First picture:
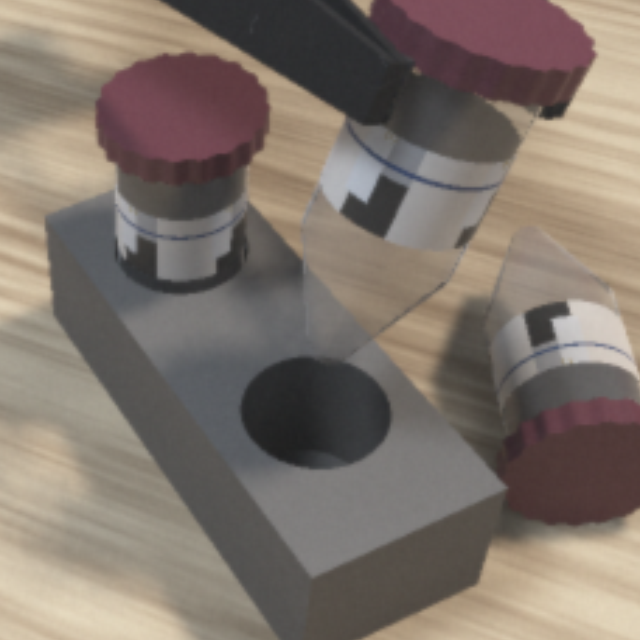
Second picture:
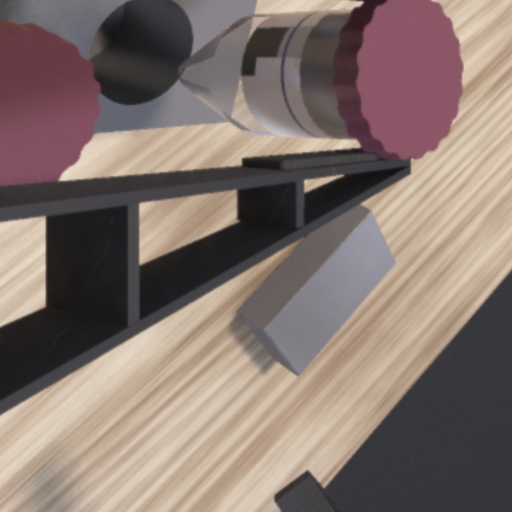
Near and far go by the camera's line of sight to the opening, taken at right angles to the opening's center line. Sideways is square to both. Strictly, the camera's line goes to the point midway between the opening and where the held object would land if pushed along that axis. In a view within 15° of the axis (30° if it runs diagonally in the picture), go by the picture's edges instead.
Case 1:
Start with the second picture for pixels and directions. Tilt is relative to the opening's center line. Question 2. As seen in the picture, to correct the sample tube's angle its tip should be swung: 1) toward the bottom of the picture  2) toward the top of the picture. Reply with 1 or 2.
2
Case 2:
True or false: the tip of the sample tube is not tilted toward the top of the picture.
True
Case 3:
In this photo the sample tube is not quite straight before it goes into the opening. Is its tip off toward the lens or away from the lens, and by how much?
Away from the lens, 9°
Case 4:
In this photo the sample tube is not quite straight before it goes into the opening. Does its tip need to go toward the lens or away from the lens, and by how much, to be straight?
Toward the lens, 9°
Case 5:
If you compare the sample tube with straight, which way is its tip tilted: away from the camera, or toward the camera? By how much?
Away from the camera, 9 degrees
